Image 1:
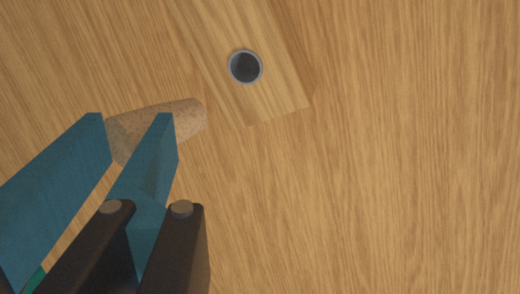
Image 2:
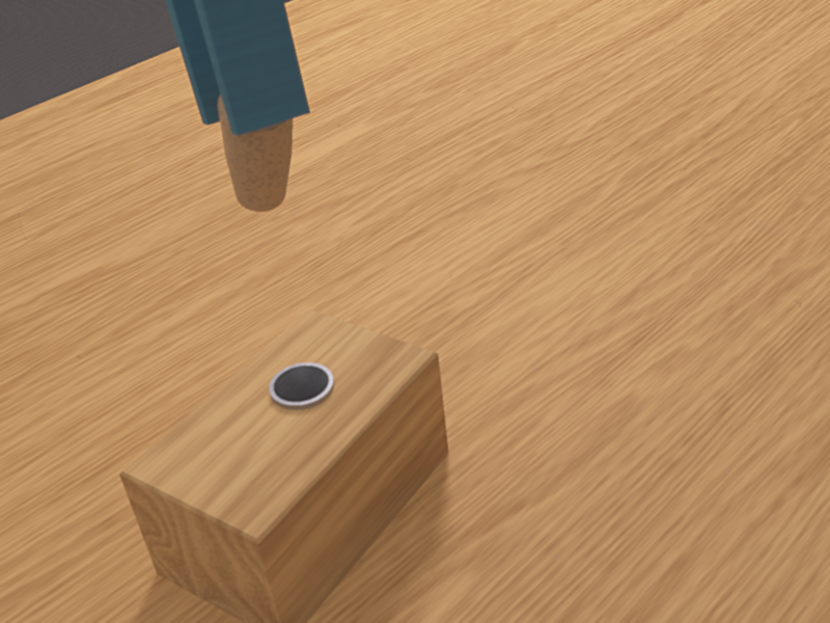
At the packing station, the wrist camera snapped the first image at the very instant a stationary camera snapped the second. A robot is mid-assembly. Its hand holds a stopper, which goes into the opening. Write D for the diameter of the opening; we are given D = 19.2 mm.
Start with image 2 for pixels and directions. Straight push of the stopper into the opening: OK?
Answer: Not yet. Tilt the stopper's tail end 6 deg left and 23 deg away from the camera, pivoting on its tip. Then push it straight in.

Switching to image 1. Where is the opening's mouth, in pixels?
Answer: (244, 67)

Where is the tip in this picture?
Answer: (195, 114)

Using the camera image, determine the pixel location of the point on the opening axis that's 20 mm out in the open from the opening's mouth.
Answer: (234, 77)

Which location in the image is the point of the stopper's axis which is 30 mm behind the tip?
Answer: (135, 137)

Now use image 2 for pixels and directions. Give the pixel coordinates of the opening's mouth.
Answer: (301, 383)

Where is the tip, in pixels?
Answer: (260, 192)

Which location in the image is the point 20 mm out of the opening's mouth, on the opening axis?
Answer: (291, 337)

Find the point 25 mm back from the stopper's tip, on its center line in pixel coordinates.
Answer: (257, 134)

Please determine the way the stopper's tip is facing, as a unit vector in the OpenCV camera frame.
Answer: [-0.10, 0.54, 0.84]

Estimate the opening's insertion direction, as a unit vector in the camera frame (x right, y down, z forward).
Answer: [0.09, 0.80, 0.59]

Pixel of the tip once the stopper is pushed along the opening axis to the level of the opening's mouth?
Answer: (301, 383)

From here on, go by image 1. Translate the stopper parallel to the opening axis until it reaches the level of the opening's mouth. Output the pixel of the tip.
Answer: (244, 68)
